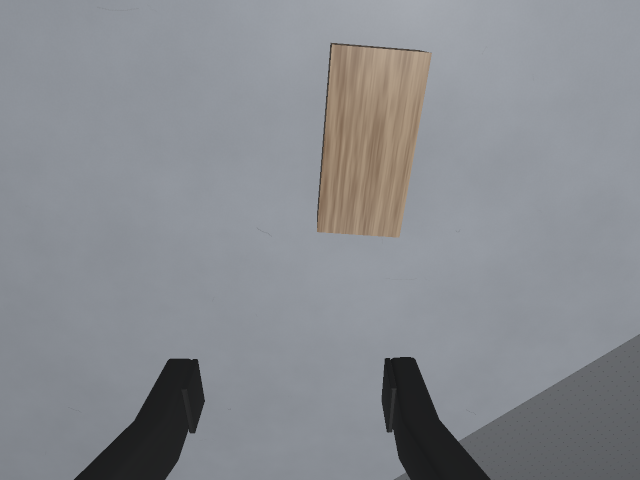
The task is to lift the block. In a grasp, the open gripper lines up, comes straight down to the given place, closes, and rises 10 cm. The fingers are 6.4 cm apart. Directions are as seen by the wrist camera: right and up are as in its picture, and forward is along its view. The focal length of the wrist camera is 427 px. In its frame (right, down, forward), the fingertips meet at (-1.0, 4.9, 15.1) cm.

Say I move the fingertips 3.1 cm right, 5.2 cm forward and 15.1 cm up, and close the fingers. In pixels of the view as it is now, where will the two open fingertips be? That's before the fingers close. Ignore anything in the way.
(297, 26) and (432, 25)

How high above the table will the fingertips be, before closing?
1.3 cm

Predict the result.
It slips out as the fingers close.

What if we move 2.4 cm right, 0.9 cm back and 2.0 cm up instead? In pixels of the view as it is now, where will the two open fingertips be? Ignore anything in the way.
(266, 328) and (458, 327)

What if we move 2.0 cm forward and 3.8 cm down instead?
(215, 457) and (375, 456)

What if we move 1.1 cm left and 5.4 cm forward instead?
(210, 343) and (343, 342)

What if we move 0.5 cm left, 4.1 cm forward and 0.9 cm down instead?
(216, 370) and (358, 369)
